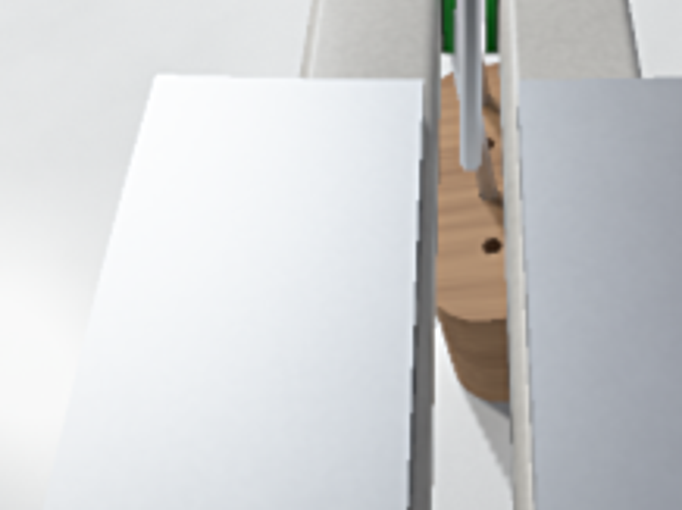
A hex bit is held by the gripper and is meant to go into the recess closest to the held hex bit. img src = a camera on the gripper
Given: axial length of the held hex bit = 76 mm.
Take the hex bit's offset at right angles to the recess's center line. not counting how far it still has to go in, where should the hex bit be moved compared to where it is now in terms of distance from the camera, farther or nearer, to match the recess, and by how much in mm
farther, 3.8 mm

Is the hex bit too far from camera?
No

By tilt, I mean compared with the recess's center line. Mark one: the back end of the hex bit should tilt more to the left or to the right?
left
